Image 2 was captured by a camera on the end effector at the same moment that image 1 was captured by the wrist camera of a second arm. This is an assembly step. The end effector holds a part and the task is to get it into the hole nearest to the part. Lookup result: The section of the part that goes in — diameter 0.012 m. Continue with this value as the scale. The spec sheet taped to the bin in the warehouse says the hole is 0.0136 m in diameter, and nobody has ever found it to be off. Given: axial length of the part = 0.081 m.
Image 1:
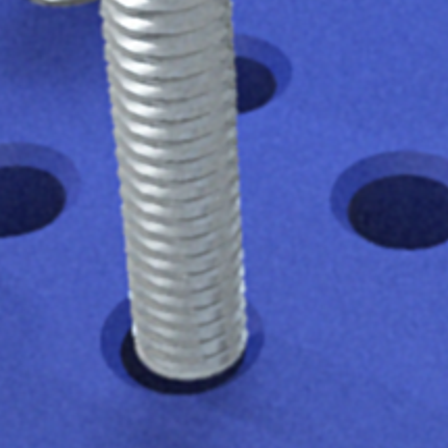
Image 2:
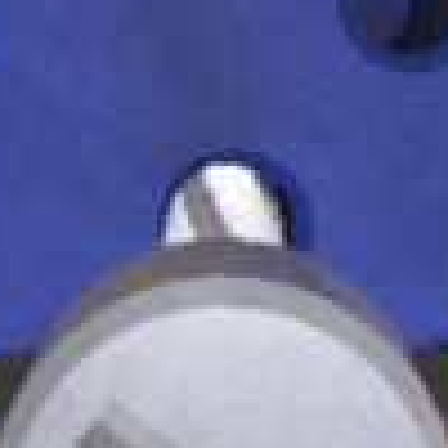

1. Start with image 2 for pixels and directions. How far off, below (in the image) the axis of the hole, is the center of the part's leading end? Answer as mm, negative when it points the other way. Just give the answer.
-1
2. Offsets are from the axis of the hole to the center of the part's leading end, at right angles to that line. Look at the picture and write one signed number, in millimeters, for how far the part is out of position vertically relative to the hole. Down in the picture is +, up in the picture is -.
-1 mm
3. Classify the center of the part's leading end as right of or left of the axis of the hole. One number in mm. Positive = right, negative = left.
-1
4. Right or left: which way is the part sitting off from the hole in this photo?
left
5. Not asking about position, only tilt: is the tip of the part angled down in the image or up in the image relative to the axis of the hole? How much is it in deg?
2° up
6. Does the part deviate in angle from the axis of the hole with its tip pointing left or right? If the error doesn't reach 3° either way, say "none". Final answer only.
none
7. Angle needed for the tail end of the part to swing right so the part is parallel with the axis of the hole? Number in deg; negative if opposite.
0
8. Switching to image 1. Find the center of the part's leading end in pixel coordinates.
[190, 344]
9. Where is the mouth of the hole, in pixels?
[181, 335]
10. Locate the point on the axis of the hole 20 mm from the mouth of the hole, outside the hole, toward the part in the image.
[169, 193]
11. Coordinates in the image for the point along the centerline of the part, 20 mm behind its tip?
[180, 197]
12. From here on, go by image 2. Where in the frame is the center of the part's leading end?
[223, 216]
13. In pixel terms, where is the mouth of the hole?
[235, 227]
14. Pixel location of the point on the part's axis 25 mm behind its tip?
[223, 265]
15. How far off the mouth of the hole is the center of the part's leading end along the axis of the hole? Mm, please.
0 mm
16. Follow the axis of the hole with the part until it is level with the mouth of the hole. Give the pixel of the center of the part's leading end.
[223, 216]
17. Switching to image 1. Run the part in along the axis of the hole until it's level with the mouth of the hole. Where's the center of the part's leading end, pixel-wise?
[191, 346]
